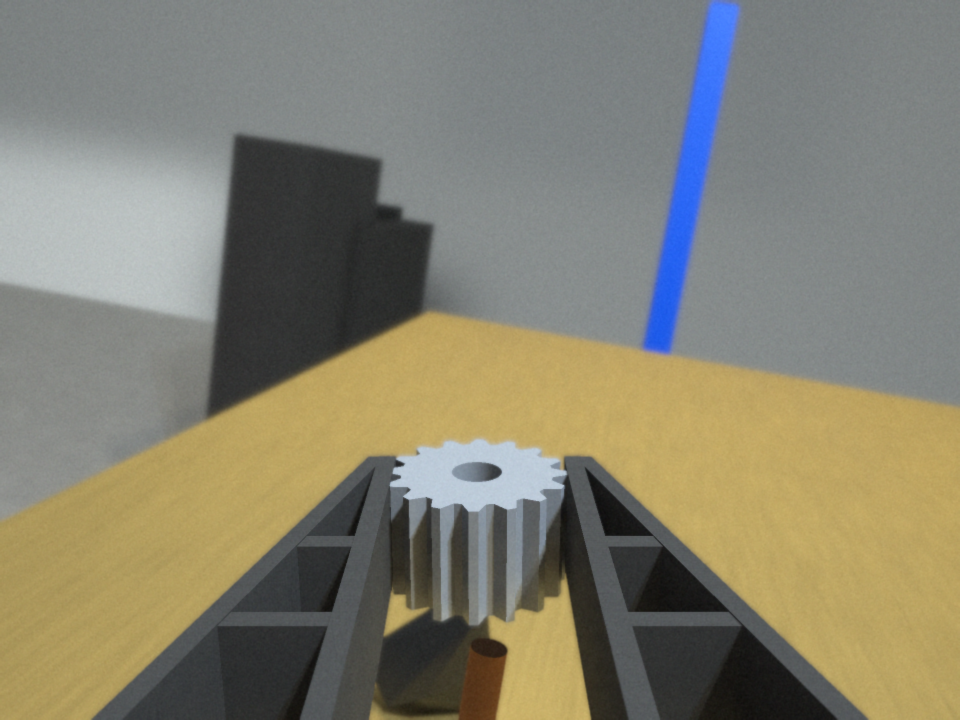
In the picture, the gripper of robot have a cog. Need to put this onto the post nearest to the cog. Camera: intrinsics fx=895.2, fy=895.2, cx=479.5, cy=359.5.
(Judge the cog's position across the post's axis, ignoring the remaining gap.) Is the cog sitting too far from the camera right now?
Yes
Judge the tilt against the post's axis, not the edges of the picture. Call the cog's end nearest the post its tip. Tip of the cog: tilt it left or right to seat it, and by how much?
Left by 8°
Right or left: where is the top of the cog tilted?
left
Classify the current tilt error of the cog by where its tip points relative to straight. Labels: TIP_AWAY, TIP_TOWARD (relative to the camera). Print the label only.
TIP_AWAY
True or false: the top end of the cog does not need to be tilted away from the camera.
False
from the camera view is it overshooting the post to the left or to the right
to the left
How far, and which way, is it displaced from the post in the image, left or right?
3.4 mm left
